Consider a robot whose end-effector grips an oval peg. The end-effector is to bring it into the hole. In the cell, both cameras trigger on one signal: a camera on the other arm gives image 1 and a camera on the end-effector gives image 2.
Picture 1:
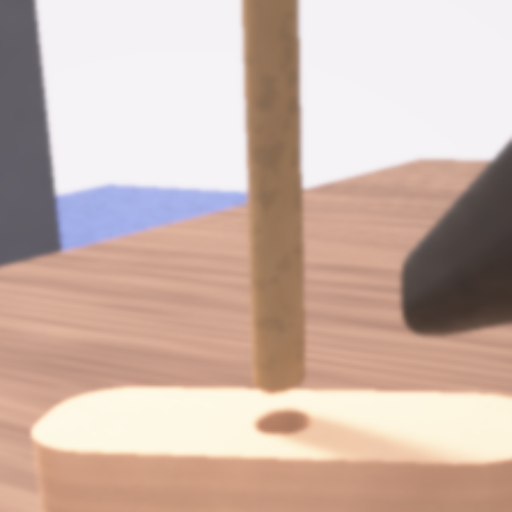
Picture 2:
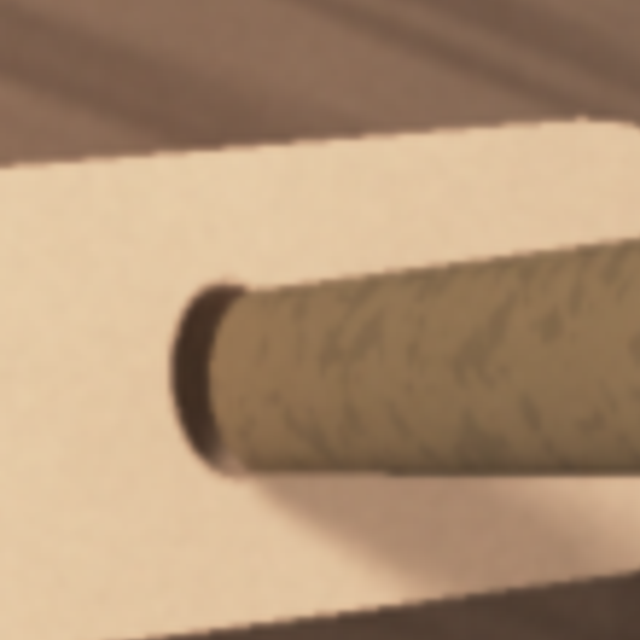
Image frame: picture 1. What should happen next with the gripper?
Twist the oval peg 5° counterclockwise, as seen from its tail end. Then slide it straight in.

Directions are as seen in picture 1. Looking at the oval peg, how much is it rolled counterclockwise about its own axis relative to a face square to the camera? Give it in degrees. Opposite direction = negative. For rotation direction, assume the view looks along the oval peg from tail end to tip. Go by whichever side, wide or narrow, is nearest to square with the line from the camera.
-17
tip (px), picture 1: (279, 384)
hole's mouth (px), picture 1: (284, 420)
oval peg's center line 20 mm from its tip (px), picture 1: (275, 195)
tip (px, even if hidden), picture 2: (260, 381)
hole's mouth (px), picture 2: (236, 381)
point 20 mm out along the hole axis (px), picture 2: (399, 371)
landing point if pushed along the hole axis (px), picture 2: (230, 383)
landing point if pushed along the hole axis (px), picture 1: (281, 420)

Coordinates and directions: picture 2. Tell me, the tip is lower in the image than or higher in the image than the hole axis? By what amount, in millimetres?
0.1 mm lower
